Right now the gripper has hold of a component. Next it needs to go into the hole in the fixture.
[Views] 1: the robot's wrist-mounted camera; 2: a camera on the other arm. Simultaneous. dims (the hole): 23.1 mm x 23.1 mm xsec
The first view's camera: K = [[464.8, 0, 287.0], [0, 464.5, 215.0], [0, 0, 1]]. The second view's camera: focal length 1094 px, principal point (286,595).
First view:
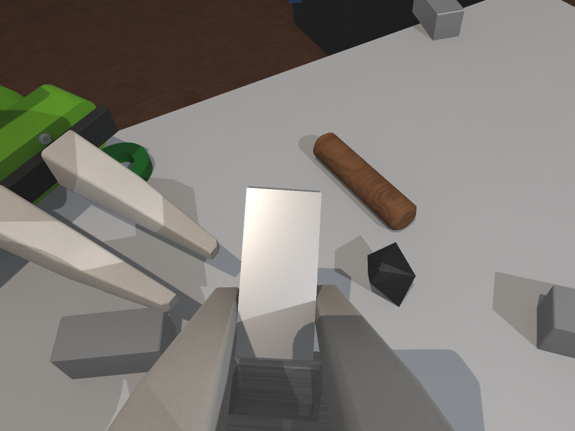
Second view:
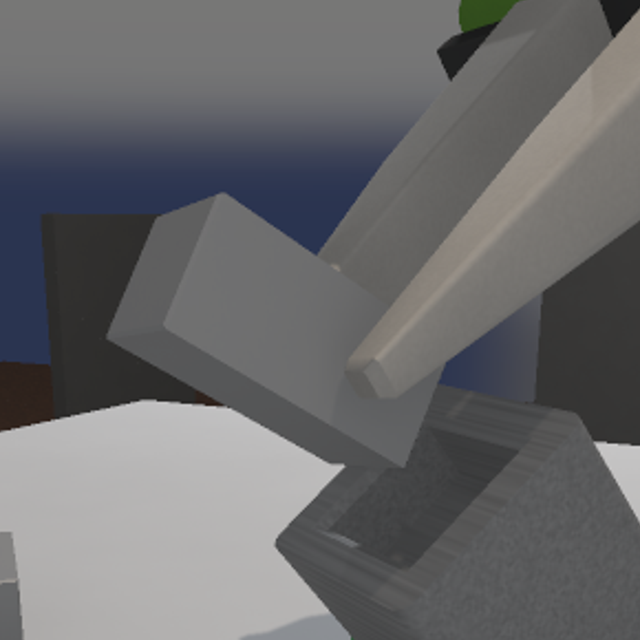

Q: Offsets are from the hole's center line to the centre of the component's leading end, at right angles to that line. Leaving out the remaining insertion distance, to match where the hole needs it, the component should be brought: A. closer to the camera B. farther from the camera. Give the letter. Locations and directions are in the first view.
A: B
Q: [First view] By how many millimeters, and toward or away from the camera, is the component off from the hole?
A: 4.1 mm toward the camera.
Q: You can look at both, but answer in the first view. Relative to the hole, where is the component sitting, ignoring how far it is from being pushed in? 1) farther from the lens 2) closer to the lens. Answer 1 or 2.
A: 2
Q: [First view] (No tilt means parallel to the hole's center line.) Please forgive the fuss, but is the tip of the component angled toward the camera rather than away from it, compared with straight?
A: Yes
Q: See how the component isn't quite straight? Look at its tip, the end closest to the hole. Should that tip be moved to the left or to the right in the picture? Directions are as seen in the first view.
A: Right
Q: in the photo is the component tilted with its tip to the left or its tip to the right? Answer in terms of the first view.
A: left
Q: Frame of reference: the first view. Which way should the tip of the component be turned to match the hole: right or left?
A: Right
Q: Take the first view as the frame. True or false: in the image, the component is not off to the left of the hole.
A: True
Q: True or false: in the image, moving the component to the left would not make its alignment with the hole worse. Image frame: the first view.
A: True
